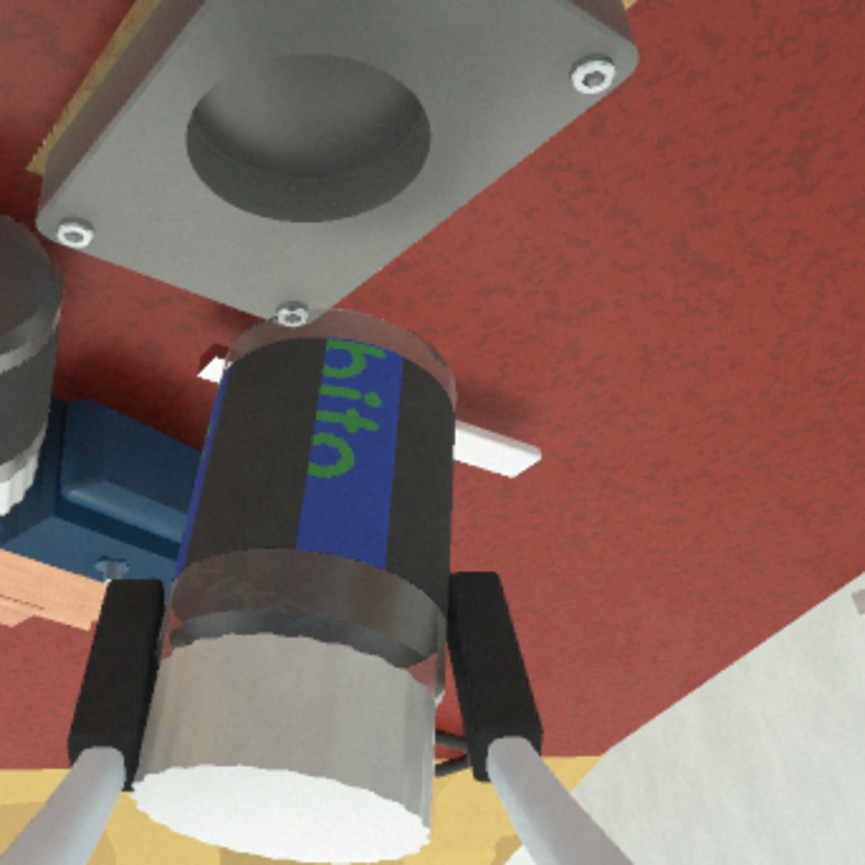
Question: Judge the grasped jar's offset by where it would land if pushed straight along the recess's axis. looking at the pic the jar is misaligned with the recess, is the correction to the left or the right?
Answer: to the left
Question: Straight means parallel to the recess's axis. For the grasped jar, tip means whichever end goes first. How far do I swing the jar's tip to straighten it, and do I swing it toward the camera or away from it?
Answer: 8°, toward the camera
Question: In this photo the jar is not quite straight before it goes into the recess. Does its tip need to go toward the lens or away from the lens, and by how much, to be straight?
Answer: Toward the lens, 8°
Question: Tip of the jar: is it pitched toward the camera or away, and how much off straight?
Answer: Away, 8°
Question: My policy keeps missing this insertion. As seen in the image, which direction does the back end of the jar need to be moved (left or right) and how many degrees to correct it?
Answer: Right, 8 degrees
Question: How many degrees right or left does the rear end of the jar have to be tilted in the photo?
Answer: 8° right.
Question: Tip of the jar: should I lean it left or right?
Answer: Left.
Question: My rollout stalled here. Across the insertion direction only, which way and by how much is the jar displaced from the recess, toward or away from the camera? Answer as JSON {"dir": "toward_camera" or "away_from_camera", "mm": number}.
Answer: {"dir": "away_from_camera", "mm": 16.6}
